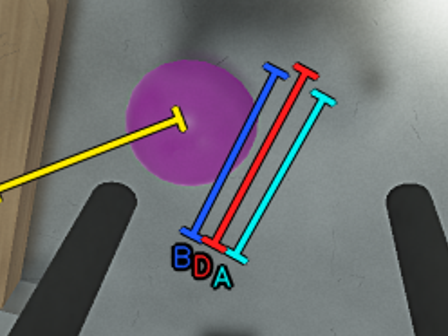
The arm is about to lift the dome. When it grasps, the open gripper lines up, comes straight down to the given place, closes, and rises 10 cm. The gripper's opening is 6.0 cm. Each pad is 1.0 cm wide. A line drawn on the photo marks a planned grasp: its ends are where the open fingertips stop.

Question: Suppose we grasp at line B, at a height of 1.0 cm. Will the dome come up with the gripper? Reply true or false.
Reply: false
